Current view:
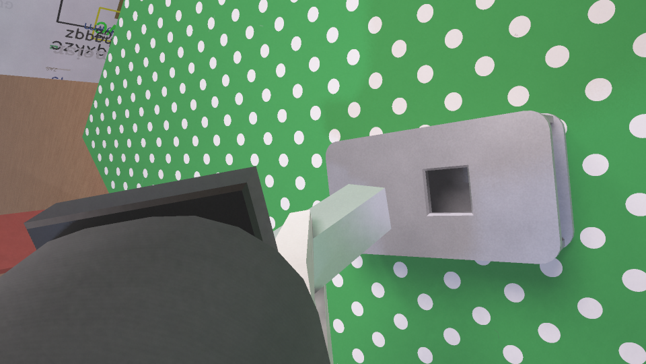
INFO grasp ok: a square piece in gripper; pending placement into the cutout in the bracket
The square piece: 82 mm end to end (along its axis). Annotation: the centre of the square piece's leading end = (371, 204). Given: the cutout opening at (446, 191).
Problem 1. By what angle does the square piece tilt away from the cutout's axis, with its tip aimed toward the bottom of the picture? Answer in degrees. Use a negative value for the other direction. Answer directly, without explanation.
-15.5
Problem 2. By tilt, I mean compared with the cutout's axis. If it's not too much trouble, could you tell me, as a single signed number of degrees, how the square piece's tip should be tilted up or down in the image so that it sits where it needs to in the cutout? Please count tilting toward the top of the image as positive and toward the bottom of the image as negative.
-15.5°
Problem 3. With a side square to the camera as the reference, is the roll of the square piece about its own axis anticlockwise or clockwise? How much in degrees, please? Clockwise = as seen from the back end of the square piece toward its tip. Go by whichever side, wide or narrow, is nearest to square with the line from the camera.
Clockwise, 34.9°
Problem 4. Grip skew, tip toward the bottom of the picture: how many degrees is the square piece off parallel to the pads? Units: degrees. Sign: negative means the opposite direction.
0.0
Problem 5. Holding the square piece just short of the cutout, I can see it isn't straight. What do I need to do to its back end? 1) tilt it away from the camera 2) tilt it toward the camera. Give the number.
2
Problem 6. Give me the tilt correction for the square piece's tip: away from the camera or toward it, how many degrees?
Away from the camera, 6.9°
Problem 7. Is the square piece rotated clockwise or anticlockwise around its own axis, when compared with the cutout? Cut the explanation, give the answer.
Clockwise
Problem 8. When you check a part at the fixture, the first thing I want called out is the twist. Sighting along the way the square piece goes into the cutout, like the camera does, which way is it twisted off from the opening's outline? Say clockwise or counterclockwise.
clockwise
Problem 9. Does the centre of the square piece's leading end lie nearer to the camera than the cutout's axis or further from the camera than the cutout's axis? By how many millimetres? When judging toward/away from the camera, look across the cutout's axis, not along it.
Further, 15.4 mm
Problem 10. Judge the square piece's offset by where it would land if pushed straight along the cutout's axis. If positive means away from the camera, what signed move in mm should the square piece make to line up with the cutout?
-15.4 mm
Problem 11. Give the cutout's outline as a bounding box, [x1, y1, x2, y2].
[424, 167, 470, 213]
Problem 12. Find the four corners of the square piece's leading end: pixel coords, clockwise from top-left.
(352, 185), (384, 188), (390, 224), (358, 219)
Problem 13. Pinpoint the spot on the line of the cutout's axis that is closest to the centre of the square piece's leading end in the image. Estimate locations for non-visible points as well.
(404, 202)
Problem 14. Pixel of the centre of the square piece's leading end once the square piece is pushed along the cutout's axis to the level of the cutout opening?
(416, 194)
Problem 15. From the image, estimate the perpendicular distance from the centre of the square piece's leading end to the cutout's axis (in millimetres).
15.5 mm
